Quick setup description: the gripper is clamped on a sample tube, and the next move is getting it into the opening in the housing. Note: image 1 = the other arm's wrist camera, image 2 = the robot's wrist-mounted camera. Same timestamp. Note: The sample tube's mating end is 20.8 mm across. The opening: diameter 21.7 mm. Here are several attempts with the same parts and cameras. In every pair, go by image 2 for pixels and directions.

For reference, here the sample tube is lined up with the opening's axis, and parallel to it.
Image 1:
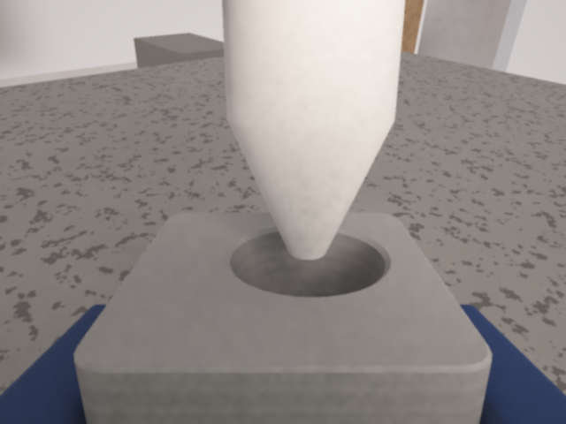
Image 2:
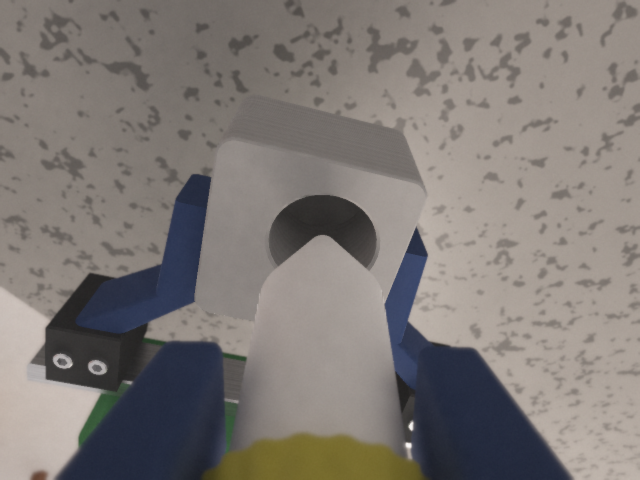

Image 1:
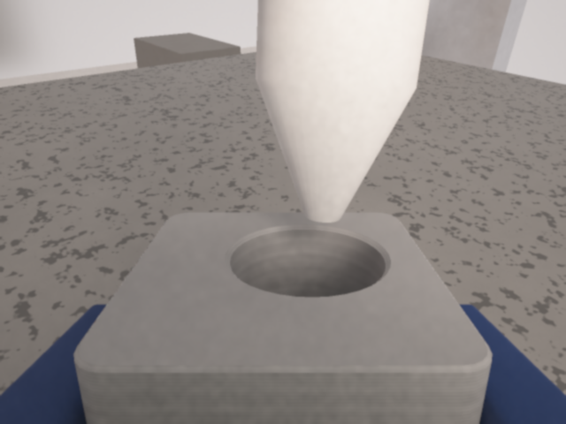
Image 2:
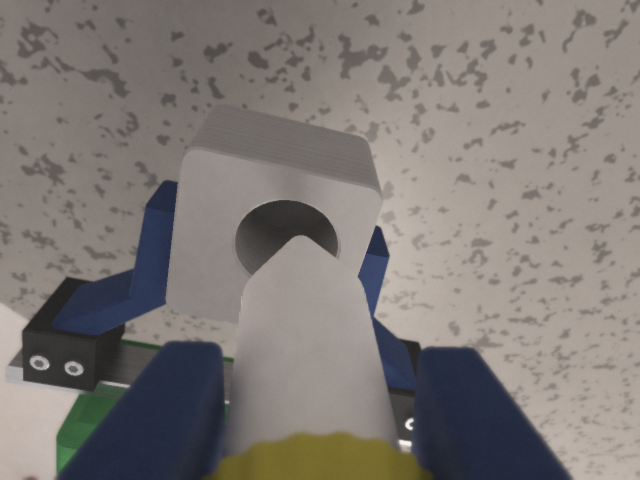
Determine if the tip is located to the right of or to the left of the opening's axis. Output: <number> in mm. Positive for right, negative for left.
+3

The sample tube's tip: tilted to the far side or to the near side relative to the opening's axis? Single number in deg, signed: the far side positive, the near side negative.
0

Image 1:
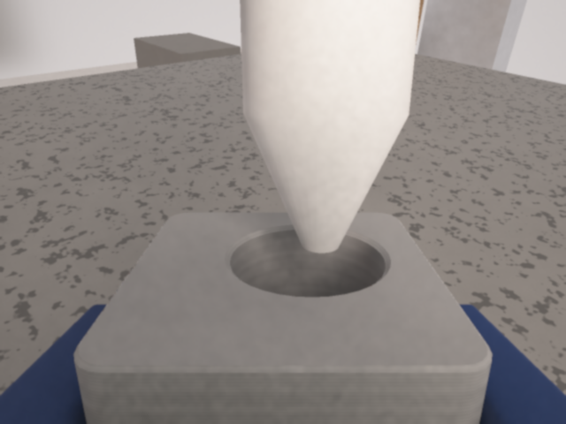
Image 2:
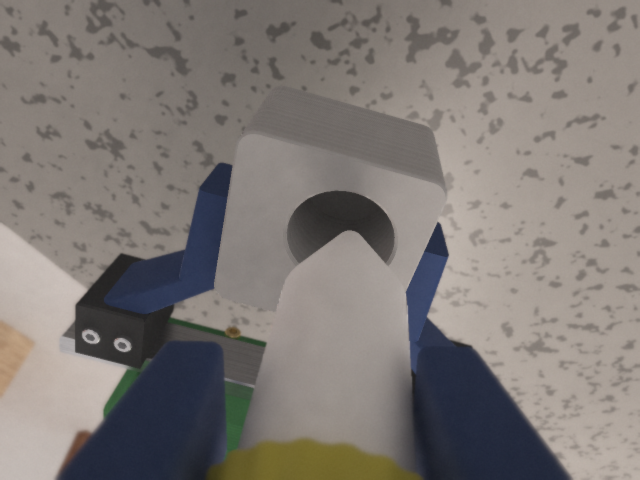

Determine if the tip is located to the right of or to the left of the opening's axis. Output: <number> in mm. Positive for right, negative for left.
+2

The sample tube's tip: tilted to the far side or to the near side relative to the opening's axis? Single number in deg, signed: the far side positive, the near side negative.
0

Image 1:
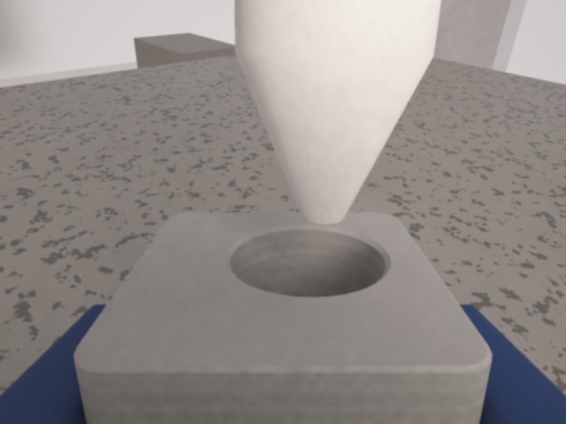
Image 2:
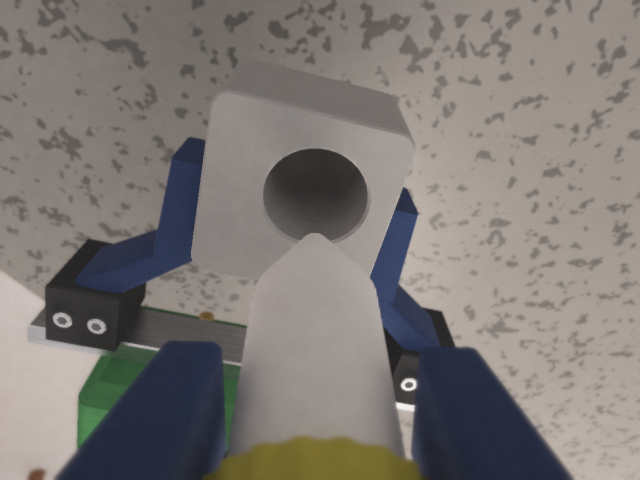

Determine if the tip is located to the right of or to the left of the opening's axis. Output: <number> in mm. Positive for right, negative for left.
0

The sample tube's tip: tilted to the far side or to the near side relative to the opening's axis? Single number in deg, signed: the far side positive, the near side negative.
-1

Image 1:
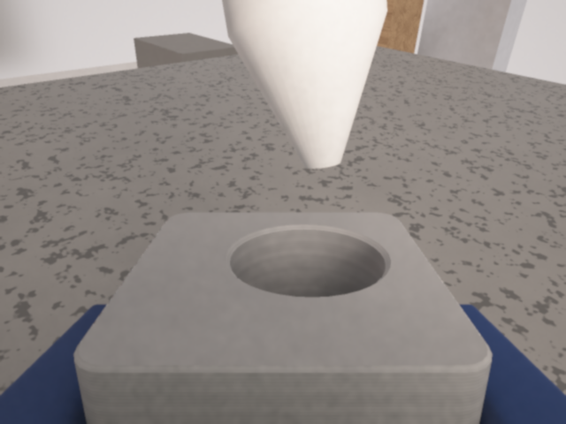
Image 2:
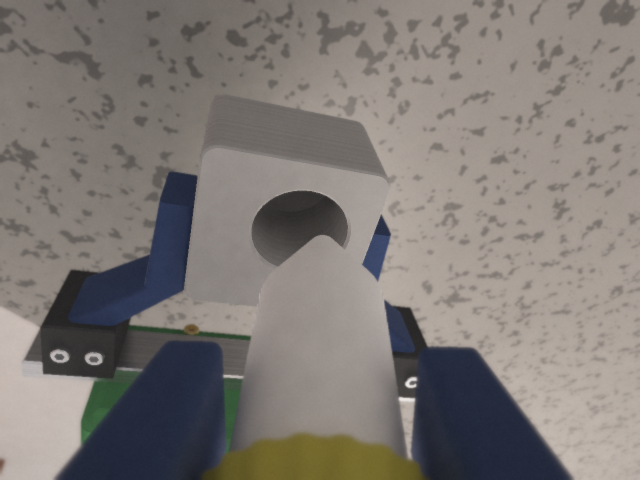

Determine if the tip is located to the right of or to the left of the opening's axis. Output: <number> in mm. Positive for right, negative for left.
+4

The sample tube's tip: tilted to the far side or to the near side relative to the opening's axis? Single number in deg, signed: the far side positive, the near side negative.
+5

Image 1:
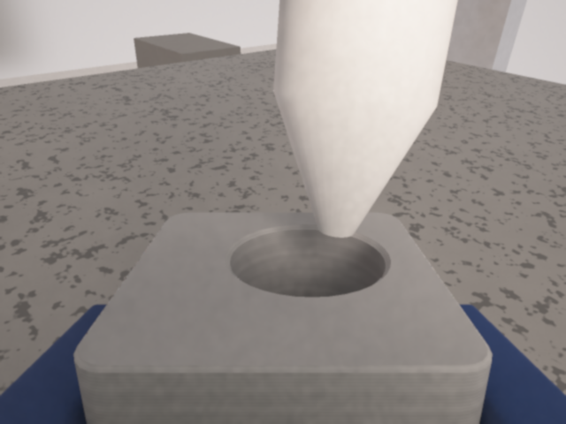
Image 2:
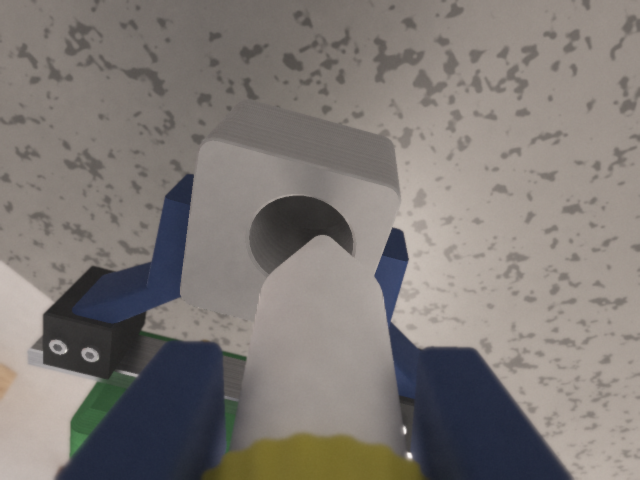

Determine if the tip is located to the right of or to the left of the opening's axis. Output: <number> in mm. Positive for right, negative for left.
+4

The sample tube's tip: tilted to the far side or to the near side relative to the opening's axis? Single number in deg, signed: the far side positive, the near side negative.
0
